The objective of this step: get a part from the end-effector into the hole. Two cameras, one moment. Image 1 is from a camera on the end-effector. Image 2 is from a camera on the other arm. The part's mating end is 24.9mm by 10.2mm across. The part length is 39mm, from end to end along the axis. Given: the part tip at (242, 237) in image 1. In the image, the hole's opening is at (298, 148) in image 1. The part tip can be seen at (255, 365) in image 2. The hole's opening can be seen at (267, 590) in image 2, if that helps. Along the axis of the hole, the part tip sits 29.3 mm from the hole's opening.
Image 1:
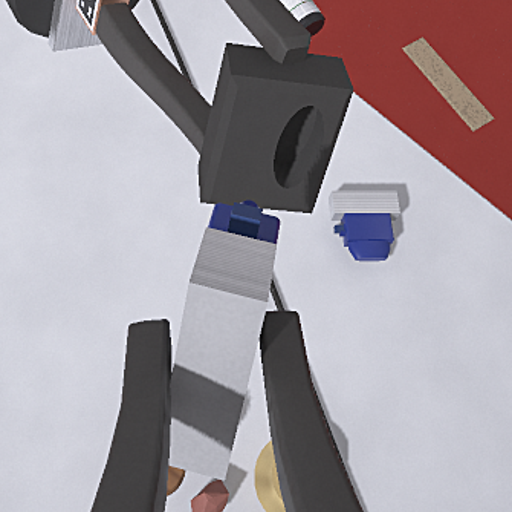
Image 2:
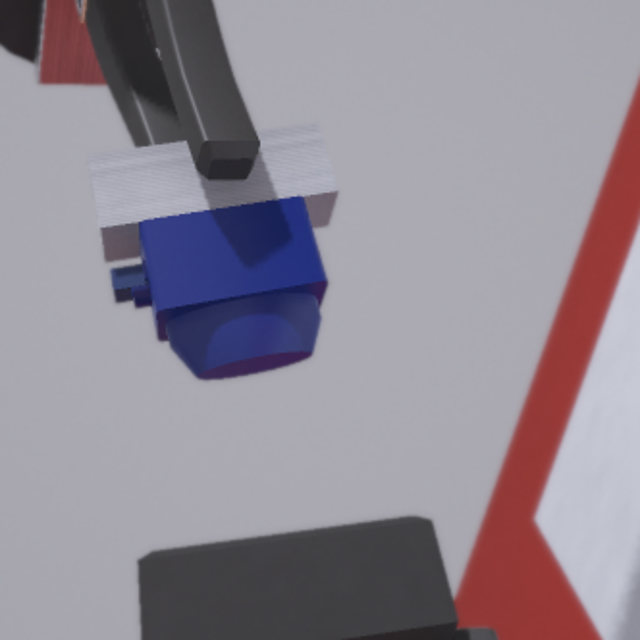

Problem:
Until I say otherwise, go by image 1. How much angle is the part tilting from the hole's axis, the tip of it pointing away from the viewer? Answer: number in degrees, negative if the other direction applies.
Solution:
11

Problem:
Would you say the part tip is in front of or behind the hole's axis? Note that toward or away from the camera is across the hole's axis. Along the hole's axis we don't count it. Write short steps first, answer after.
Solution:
Image 1: tip at (242, 237), hole at (298, 148)
Image 2: tip at (255, 365), hole at (267, 590)
Let g be the gap along the axis, d the offset away from image 1's camera, and s the offset to the right in image 1
s ≈ -16.0 mm
In image 1 it looks 15.1 mm out along the axis: 0.65 g + 0.76 d + 0.05 s = 15.1
In image 2 it looks 33.3 mm out along the axis: 0.92 g - 0.16 d - 0.35 s = 33.3
Solving: g = 29.4 mm, d = -4.2 mm
Final answer: In front

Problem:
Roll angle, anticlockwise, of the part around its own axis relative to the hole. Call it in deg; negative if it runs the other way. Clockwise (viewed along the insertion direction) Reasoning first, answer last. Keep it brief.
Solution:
Across its tip, its midline runs from (224, 233) to (260, 242)
Matched to the hole, that would run from (224, 232) to (260, 242)
So it's rolled about 2° anticlockwise
Final answer: 2

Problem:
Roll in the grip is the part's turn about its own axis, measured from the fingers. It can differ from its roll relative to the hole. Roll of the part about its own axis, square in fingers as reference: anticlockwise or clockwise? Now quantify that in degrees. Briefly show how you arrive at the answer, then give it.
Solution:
Across its tip, its midline runs from (224, 233) to (260, 242)
Square in the fingers, that would run from (224, 236) to (260, 238)
So it's rolled about 13° clockwise
Final answer: 13 deg clockwise
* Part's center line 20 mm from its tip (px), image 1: (227, 304)
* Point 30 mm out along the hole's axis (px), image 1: (321, 240)
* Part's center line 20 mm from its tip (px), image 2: (228, 254)
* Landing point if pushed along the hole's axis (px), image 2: (281, 539)
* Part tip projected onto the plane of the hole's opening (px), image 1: (231, 147)
